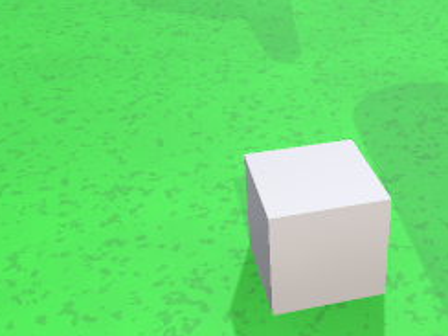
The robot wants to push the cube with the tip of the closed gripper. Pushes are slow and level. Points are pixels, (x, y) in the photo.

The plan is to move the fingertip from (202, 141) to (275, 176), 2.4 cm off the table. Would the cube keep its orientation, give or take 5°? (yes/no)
no
